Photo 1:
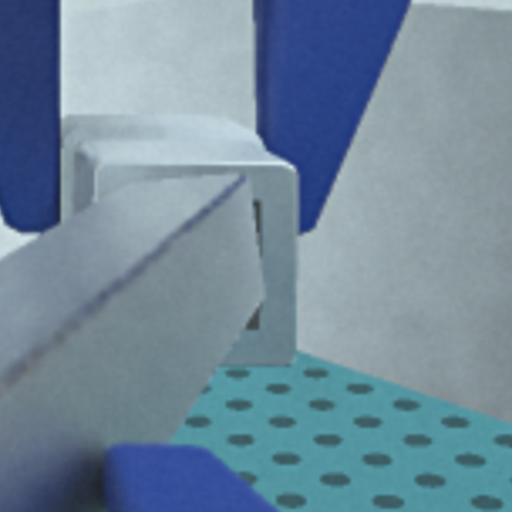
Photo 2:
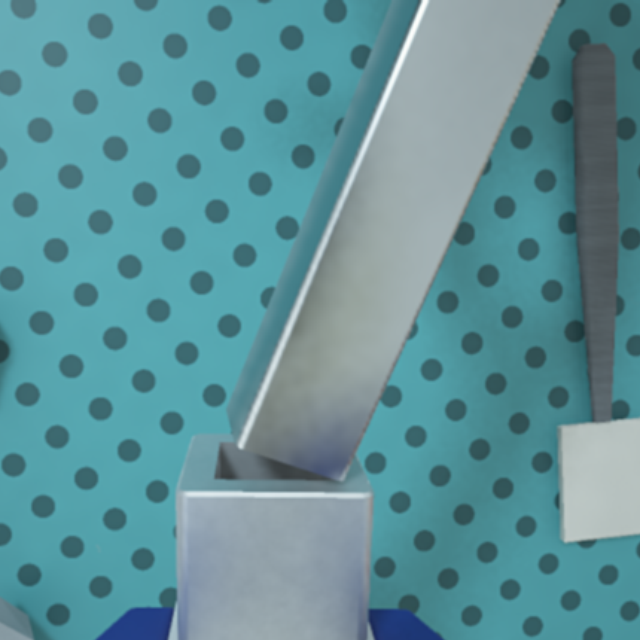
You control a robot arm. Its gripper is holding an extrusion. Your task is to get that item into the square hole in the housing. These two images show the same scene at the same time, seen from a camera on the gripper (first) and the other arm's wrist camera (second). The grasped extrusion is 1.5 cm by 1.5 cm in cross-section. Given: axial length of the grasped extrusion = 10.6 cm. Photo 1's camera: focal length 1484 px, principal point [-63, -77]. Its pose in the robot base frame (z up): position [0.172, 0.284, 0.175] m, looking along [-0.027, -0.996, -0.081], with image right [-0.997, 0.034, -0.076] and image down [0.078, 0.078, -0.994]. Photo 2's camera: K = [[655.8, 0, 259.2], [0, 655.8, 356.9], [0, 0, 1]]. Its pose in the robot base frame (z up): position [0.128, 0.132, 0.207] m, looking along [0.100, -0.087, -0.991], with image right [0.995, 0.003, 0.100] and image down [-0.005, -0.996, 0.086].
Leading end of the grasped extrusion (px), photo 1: [193, 241]
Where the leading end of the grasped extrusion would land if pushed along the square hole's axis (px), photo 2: [281, 468]
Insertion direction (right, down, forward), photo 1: [-0.03, 0.02, 1.00]
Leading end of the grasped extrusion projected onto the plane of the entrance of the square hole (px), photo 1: [187, 235]
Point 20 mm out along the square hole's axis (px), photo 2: [275, 318]

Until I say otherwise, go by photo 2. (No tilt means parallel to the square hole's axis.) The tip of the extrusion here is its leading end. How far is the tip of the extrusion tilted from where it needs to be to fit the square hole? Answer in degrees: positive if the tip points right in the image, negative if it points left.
-21.2°

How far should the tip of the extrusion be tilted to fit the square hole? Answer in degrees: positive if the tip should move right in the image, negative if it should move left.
+21.2°
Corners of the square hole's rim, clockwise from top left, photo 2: [219, 441], [322, 442], [335, 480], [213, 479]
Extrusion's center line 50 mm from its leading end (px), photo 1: [92, 335]

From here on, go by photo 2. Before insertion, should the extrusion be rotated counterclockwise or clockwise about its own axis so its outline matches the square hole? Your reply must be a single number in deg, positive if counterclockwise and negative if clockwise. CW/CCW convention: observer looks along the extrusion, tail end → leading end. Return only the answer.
-7.9
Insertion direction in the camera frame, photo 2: [-0.01, 0.98, 0.18]
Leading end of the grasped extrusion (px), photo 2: [281, 442]
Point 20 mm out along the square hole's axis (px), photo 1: [233, 304]

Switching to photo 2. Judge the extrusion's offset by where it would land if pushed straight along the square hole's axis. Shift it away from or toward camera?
Away

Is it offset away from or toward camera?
Toward
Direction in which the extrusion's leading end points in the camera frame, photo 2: [-0.37, 0.91, 0.18]
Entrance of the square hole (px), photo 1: [195, 264]
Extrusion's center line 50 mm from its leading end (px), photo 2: [438, 75]
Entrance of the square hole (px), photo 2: [272, 459]
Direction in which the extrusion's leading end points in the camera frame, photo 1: [0.34, 0.04, 0.94]

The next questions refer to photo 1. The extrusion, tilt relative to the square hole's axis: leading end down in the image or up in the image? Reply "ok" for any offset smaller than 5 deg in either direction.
ok

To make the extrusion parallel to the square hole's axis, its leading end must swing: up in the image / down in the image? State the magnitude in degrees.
Up, 1.1 deg
